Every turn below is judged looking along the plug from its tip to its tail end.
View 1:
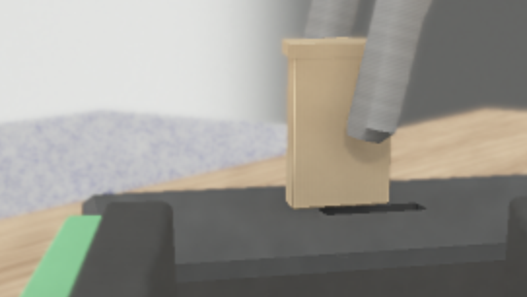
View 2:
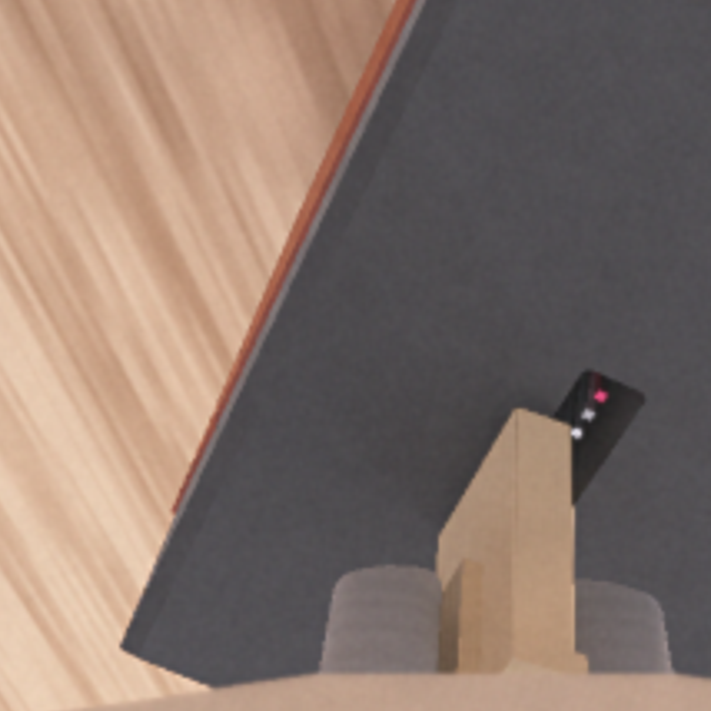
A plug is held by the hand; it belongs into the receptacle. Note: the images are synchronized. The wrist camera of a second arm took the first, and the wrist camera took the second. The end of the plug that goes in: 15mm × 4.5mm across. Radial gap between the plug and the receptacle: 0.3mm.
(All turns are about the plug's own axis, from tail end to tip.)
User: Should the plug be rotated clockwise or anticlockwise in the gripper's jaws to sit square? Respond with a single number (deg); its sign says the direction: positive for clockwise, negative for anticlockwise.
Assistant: +19
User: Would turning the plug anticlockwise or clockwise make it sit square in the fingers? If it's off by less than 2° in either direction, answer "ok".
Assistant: clockwise
